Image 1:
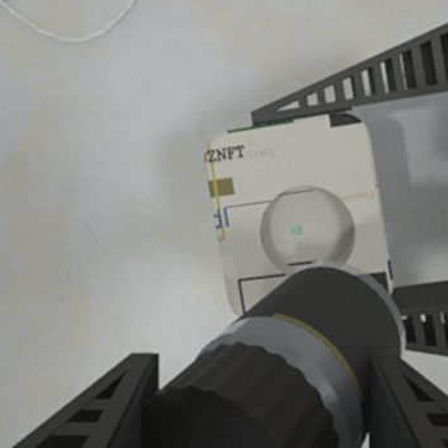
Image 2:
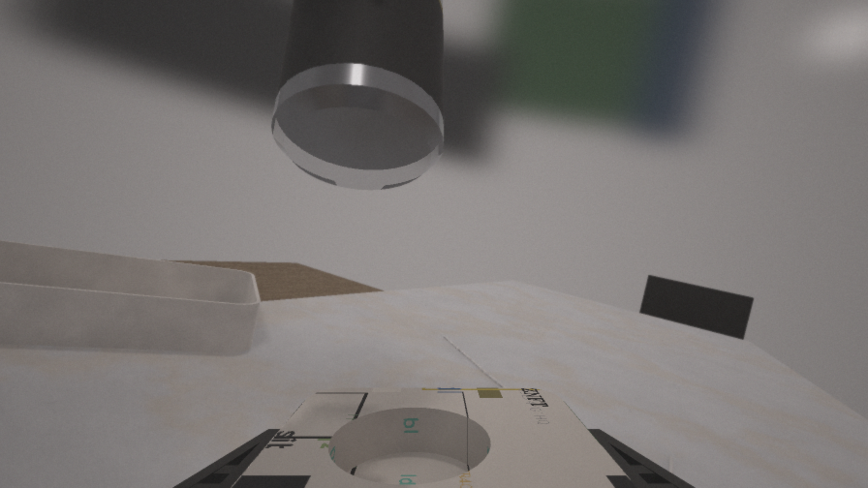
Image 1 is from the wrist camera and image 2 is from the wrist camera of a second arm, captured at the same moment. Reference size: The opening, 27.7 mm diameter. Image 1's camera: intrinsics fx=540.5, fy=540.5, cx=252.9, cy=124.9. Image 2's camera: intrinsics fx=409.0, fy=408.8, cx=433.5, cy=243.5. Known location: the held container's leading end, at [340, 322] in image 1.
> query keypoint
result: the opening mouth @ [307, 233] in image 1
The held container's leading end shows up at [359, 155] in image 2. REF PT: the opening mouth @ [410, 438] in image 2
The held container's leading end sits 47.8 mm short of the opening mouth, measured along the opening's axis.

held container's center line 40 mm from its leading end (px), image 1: [244, 444]
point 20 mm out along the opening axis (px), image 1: [304, 252]
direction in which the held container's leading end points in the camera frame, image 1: [0.47, -0.09, 0.88]
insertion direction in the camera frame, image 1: [0.13, -0.04, 0.99]
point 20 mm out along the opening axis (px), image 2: [410, 323]
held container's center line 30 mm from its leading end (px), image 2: [370, 16]
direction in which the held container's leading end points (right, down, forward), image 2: [0.00, 0.93, -0.36]
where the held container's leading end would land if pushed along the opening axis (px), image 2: [358, 459]
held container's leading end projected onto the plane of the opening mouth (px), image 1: [335, 255]
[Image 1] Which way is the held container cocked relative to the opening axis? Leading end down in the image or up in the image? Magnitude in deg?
up, 3.1°
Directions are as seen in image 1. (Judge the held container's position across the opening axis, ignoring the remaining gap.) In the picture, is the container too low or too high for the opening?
It's too low in the picture.
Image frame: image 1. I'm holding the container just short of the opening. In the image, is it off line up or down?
down
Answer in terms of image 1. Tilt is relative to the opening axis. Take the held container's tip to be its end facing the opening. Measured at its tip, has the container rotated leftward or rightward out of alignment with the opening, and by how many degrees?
Rightward, 20.5°
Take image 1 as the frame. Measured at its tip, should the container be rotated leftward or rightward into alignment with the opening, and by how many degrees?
Leftward, 20.5°
